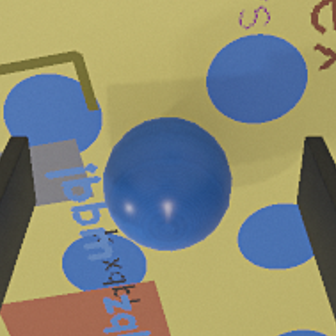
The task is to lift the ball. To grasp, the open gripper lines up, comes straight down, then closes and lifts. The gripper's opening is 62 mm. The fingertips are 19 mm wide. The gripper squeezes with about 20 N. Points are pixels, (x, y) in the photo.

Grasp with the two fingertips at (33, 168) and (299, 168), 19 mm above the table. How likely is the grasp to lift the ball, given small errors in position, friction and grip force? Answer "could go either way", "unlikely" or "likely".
could go either way
